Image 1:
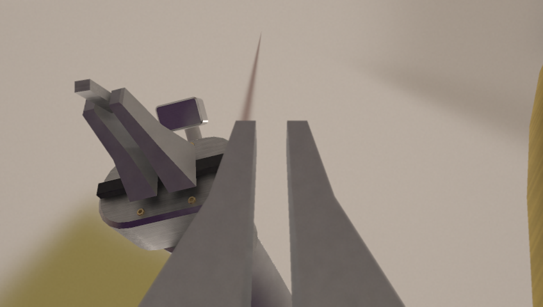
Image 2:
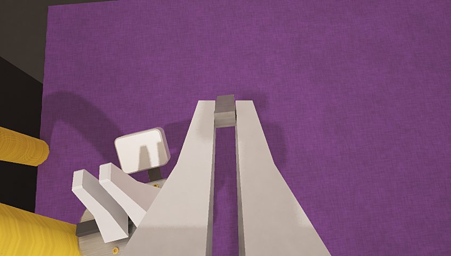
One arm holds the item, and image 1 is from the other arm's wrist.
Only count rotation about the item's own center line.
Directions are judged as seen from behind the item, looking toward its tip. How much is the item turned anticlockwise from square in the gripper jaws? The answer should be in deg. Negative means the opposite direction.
+6.4
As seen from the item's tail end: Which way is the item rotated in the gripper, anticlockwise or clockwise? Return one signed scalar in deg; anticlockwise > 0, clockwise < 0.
+6.4
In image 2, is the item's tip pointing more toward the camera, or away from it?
away
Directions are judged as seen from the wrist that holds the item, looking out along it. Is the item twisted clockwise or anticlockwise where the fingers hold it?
anticlockwise
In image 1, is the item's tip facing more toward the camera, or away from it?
toward
